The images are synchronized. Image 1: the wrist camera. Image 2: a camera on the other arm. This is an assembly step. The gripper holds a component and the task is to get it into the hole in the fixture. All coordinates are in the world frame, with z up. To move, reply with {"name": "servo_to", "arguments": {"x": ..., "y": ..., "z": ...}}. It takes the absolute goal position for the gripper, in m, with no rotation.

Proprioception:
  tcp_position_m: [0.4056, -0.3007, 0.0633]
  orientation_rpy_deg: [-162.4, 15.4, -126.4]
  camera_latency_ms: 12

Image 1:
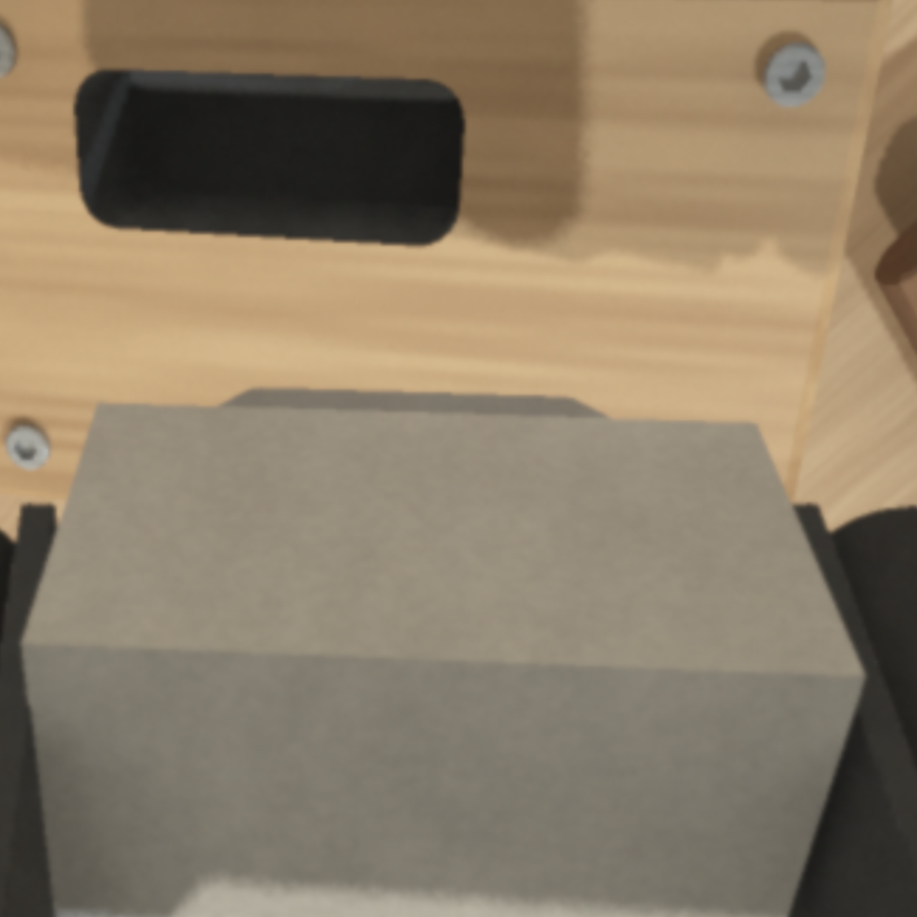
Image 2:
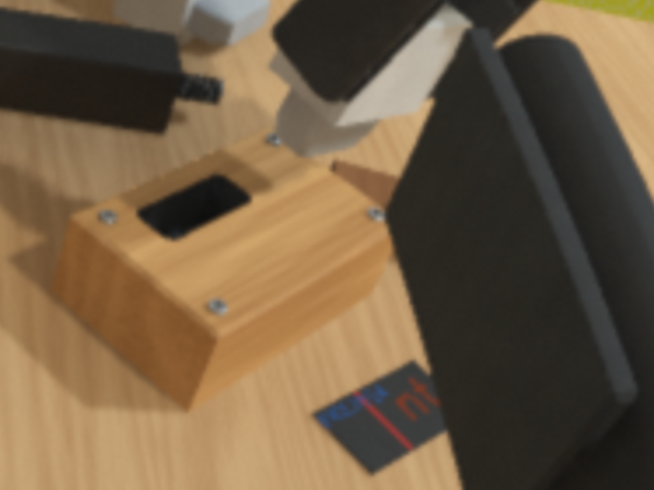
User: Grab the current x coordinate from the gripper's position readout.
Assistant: 0.4056 m
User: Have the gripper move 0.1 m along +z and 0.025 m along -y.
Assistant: {"name": "servo_to", "arguments": {"x": 0.4056, "y": -0.3257, "z": 0.1633}}
